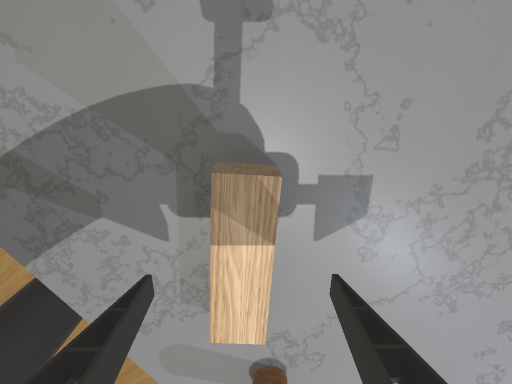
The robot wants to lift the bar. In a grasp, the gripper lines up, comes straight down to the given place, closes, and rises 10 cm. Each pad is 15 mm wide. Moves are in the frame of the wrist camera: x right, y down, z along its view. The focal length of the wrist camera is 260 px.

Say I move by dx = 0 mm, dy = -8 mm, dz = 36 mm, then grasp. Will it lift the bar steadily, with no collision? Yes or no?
Yes
